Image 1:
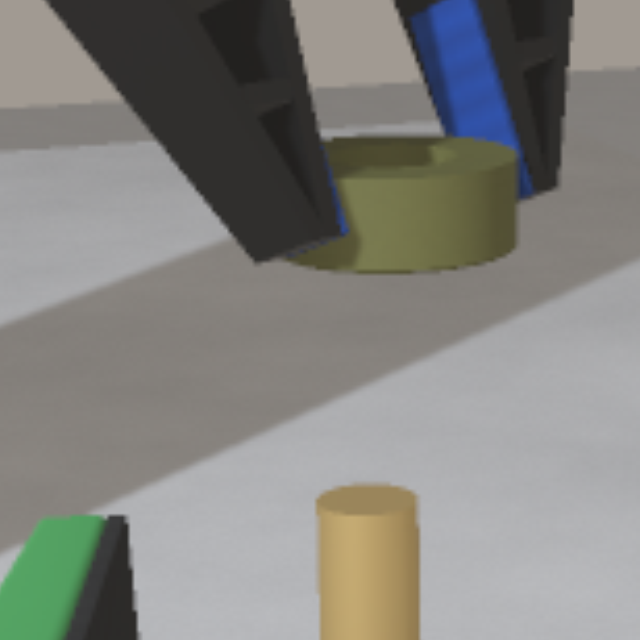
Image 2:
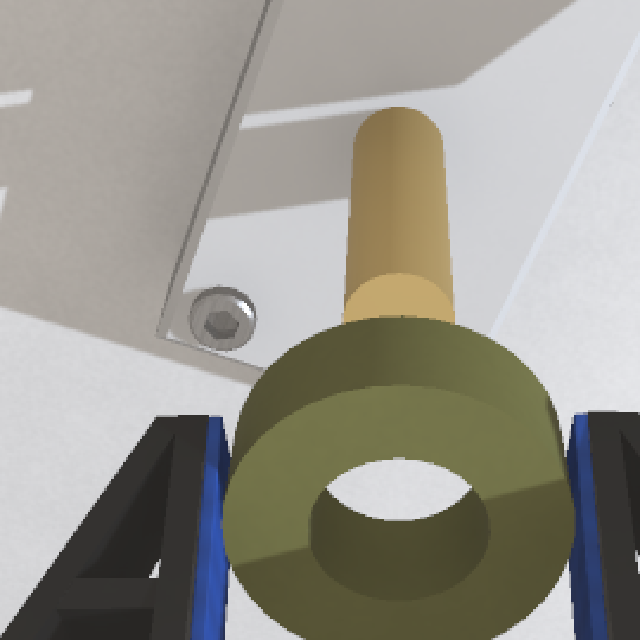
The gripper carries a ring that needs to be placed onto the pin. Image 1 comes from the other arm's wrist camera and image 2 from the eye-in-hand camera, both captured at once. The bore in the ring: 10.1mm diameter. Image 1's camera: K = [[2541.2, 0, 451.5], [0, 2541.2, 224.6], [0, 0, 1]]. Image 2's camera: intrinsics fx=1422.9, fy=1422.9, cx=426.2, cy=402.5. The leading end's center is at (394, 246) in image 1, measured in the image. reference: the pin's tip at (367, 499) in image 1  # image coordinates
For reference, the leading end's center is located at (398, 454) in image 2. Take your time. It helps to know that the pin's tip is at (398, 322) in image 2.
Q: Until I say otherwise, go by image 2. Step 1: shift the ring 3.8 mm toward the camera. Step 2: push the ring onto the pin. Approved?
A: Not yet. That move goes the wrong way. Move the ring 3.8 mm away from the camera. Then slide it straight on.
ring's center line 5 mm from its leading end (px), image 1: (393, 184)
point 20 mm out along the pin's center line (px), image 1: (362, 259)
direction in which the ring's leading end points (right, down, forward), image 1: [0.01, 0.98, 0.21]
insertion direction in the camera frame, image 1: [0.01, 0.98, 0.21]
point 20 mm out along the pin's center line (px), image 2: (399, 488)
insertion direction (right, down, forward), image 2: [-0.02, -0.56, 0.83]
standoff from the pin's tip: 21.6 mm
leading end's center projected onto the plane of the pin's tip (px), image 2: (398, 277)
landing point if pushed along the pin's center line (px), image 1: (399, 509)
